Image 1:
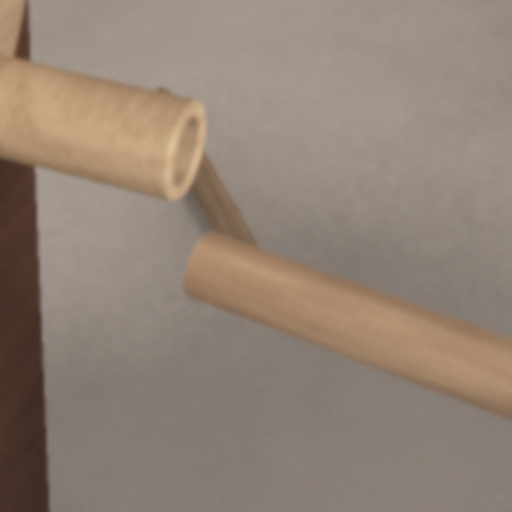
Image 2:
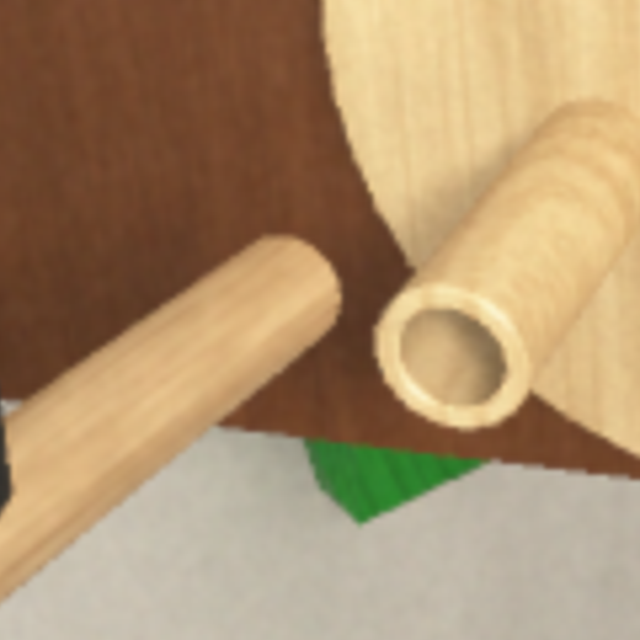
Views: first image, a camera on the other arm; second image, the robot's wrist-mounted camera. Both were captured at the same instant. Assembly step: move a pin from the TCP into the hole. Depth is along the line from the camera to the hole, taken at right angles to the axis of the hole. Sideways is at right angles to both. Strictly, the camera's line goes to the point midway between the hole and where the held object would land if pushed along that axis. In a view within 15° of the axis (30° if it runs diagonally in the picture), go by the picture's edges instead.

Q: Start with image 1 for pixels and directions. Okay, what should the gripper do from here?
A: Tilt the pin's tail end 4 degrees toward the top of the picture and 7 degrees further from the camera, pivoting on its tip. Shift the pin 12.3 mm toward the top of the picture. Then push it straight in.
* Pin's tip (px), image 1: (201, 264)
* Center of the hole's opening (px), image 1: (188, 152)
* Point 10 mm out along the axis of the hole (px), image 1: (268, 171)
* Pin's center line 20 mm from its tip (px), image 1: (358, 322)
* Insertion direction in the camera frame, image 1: [-0.91, -0.26, 0.33]
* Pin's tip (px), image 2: (286, 290)
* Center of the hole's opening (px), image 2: (450, 360)
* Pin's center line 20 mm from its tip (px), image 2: (151, 393)
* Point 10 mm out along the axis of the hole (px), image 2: (398, 429)
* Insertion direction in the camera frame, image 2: [0.22, -0.47, 0.86]
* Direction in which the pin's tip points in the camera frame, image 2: [0.20, -0.34, 0.92]
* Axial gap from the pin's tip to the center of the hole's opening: 5.0 mm
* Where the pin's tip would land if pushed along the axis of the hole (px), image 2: (316, 259)
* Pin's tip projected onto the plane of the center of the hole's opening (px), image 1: (161, 253)
